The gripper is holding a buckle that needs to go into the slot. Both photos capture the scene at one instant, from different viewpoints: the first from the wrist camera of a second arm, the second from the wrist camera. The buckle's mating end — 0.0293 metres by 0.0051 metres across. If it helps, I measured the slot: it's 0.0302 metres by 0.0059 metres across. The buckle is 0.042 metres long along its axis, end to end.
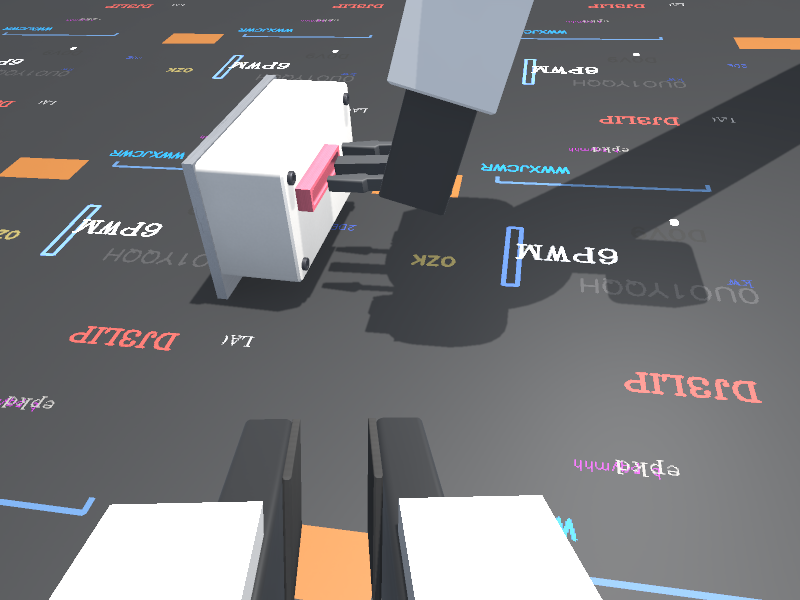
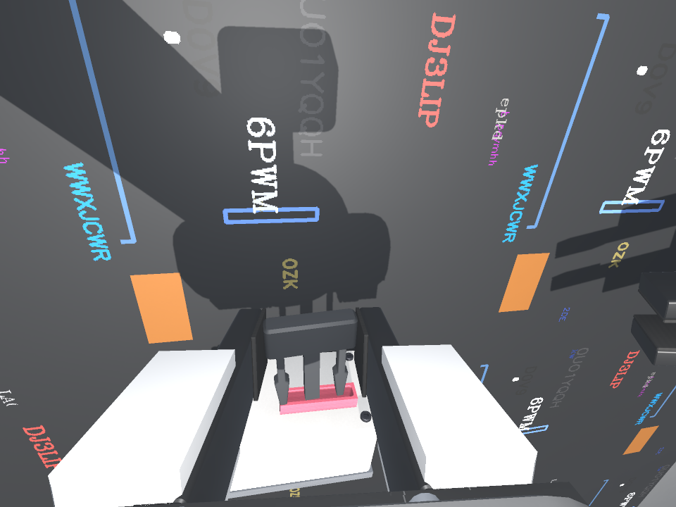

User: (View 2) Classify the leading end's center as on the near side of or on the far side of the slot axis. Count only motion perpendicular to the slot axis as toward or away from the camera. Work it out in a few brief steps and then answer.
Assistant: View 2: leading end at (311, 394), slot at (318, 393)
View 1: leading end at (336, 166), slot at (326, 177)
Let g be the gap along the axis, d the offset away from view 2's camera, and s the offset to the right in view 2
s ≈ -3.0 mm
In view 2 it looks -0.7 mm out along the axis: 0.64 g + 0.77 d + 0.01 s = -0.7
In view 1 it looks 3.3 mm out along the axis: 0.95 g + 0.1 d - 0.3 s = 3.3
Solving: g = 2.9 mm, d = -3.3 mm
So: near side

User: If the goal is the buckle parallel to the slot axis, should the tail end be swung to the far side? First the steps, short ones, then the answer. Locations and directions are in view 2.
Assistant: Leading end at (311, 394)
30 mm back along its center line: (311, 343)
If it were straight, that would be at (316, 339)
The difference has a component of 3.7 px to the near side
At about 1.86 px/mm, that's 3.7 / 1.86 = 2.0 mm
Its tail end leans asin(2.0 / 30) = 4° that way, so its leading end points to the far side
So: yes

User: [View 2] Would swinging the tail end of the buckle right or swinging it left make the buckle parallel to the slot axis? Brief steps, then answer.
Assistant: Leading end at (311, 394)
30 mm back along its center line: (311, 343)
If it were straight, that would be at (316, 339)
The difference has a component of 4.9 px left
At about 2.67 px/mm, that's 4.9 / 2.67 = 1.8 mm
Its tail end leans asin(1.8 / 30) = 3° that way, so its leading end points right
So: right

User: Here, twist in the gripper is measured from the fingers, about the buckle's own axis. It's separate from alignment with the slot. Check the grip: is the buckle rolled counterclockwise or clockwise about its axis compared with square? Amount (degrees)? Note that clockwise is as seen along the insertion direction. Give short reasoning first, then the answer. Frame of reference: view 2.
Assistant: Across its leading end, its midline runs from (279, 400) to (342, 389)
Square in the fingers, that would run from (279, 395) to (343, 393)
So it's rolled about 9° counterclockwise
So: 9 deg counterclockwise

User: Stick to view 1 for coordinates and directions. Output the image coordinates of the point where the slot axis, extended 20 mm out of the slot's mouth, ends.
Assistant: (381, 181)

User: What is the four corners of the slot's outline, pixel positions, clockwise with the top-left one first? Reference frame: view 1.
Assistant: (337, 150), (339, 164), (314, 206), (311, 191)

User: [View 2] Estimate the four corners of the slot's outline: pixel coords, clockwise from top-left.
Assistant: (282, 391), (351, 385), (354, 396), (283, 402)

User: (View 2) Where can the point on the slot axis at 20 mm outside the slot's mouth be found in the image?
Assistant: (322, 359)

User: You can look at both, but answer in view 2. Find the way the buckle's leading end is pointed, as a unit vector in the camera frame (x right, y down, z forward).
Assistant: [-0.04, 0.85, 0.52]

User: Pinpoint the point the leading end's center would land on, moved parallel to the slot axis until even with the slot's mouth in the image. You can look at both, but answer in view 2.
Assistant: (311, 399)

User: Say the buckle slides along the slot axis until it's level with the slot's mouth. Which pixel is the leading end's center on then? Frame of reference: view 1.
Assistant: (328, 165)

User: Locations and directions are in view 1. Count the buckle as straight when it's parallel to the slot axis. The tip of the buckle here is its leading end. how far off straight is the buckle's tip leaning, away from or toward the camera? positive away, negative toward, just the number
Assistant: -2°

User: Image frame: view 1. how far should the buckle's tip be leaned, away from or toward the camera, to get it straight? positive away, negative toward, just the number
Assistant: +2°
